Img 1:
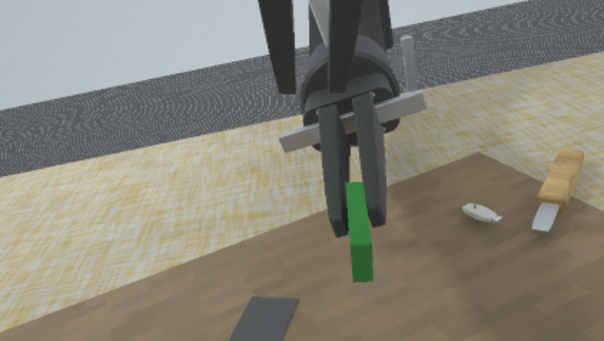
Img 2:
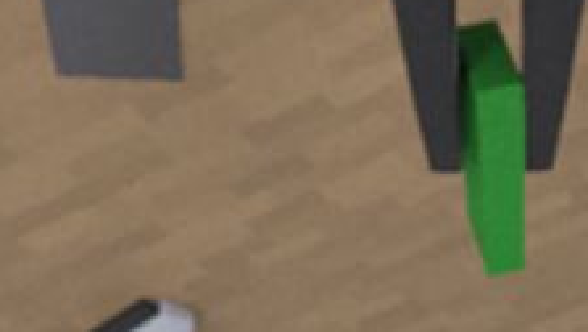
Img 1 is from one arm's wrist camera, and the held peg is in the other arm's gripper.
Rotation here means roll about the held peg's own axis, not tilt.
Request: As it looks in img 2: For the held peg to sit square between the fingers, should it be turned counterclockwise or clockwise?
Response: clockwise

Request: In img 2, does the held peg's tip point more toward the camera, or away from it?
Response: away

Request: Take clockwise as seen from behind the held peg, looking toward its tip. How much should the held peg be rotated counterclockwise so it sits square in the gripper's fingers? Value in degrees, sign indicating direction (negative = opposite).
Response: -14

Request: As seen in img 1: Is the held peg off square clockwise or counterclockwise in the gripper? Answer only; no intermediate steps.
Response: clockwise
